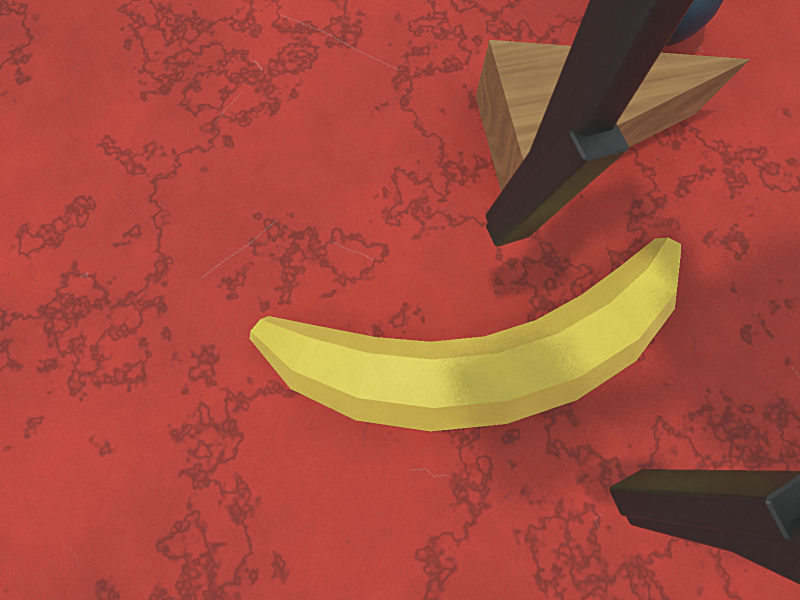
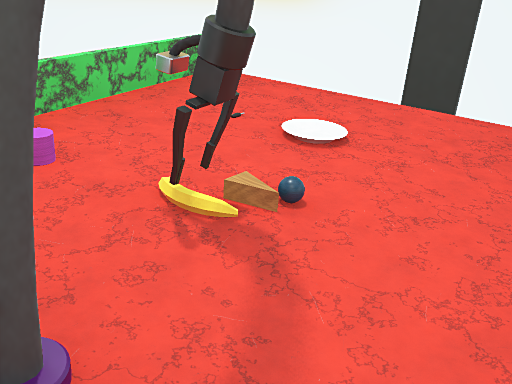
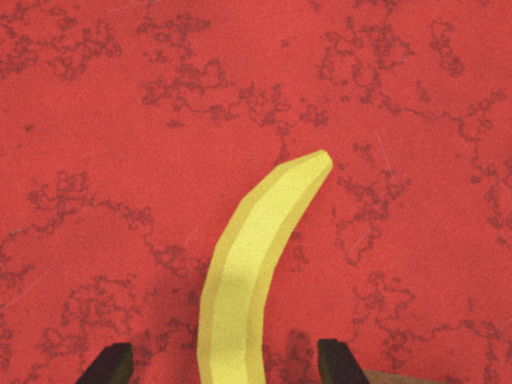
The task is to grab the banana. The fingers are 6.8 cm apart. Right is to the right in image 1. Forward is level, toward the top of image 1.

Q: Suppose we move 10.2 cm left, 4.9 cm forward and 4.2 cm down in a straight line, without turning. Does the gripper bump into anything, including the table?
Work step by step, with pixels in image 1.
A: Path of the gripper's tip: (566, 353) to (247, 235)
Height above the table: 5.6 cm to 1.4 cm
After 8.2 cm, a finger hits the banana at (386, 370).
Answer: Yes
